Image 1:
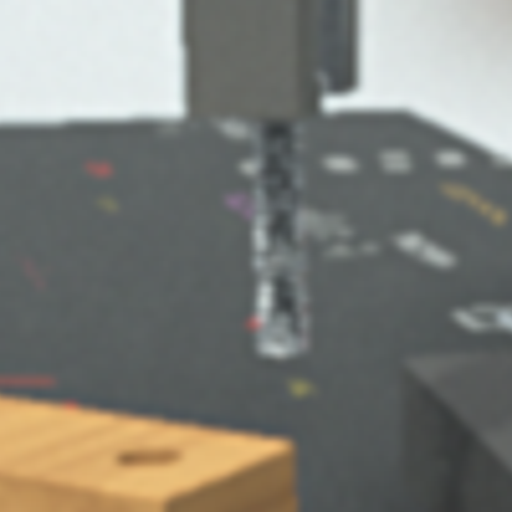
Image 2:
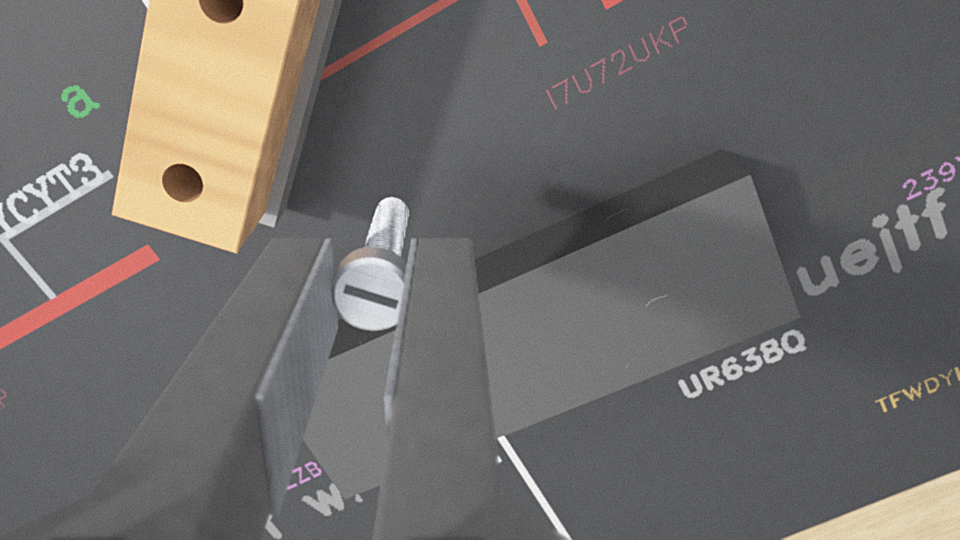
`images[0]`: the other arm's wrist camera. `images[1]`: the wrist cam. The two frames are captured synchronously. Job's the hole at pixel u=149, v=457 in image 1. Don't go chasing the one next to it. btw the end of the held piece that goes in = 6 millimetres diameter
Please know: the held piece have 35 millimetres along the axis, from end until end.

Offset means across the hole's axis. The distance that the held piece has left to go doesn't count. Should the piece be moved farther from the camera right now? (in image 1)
No
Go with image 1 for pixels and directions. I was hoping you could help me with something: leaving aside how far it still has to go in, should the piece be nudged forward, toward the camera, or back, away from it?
forward
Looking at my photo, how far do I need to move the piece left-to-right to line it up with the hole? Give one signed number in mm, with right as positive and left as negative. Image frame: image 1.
-15.6 mm
